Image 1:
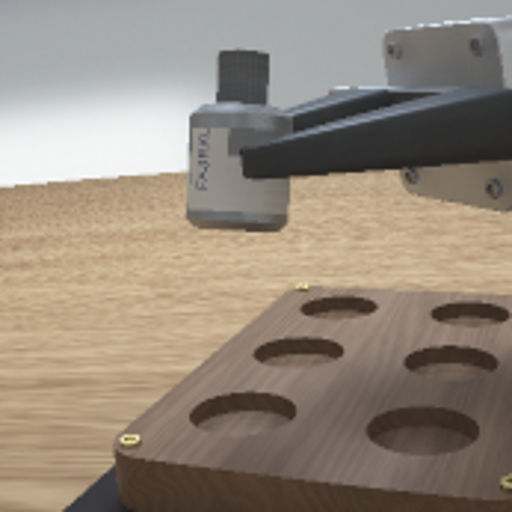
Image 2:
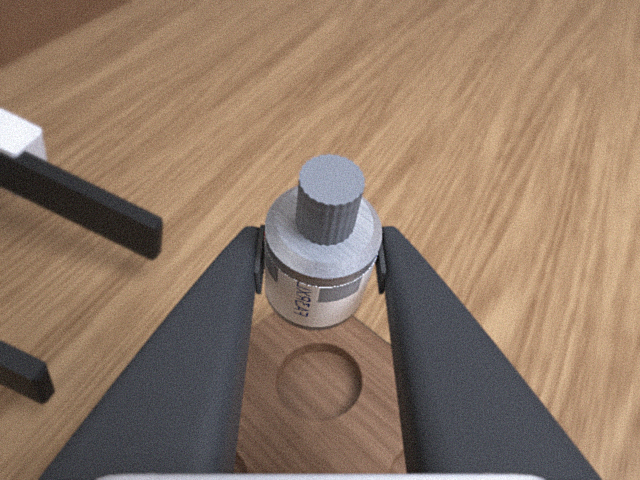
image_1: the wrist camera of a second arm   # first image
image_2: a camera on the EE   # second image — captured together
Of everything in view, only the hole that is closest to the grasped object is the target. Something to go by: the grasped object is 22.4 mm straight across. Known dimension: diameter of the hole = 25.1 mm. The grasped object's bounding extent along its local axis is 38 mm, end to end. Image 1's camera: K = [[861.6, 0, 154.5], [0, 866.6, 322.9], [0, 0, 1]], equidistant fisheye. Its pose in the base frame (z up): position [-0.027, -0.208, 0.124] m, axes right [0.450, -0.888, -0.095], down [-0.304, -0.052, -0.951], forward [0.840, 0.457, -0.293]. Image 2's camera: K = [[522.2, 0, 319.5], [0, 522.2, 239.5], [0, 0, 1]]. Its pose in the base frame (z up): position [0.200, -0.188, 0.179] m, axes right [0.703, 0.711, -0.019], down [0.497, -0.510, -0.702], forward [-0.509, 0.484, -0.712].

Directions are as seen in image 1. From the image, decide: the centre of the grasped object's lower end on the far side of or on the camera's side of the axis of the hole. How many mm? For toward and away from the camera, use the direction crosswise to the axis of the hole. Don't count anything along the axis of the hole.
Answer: far side, 0.2 mm

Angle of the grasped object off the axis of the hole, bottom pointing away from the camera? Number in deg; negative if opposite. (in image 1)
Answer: -10

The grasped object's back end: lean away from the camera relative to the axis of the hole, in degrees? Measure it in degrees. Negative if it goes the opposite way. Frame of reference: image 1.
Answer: 10

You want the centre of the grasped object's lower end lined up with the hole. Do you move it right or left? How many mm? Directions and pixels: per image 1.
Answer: left, 1.3 mm

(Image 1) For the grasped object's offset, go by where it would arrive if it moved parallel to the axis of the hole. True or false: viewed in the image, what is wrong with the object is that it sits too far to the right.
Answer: True
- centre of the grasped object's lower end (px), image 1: (236,229)
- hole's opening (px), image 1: (243,412)
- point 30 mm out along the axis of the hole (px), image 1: (234,287)
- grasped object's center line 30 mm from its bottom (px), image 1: (242,92)
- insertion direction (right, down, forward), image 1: [0.10, 0.95, 0.29]
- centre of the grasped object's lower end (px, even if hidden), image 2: (313,289)
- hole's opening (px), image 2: (319,379)
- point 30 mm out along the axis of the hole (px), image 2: (316,317)
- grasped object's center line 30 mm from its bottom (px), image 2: (327,209)
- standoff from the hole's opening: 42.8 mm
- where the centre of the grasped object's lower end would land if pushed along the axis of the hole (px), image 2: (317,383)
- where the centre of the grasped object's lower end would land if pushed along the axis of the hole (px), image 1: (248,412)

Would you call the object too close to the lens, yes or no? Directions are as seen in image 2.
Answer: Yes
